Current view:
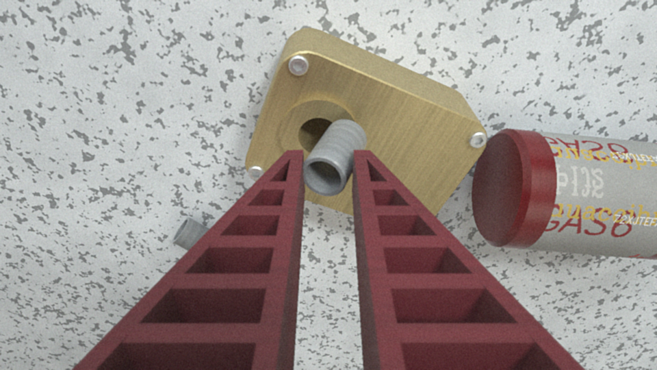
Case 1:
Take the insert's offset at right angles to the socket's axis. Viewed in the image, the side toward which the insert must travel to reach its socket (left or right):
Left

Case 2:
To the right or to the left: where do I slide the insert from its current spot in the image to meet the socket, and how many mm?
To the left, 9.3 mm

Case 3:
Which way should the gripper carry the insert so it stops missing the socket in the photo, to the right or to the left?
It should carry it to the left.

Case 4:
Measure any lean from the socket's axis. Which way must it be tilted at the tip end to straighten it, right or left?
left

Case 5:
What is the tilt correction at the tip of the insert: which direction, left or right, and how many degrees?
Left, 18.5°

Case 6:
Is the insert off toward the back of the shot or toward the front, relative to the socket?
Toward the front
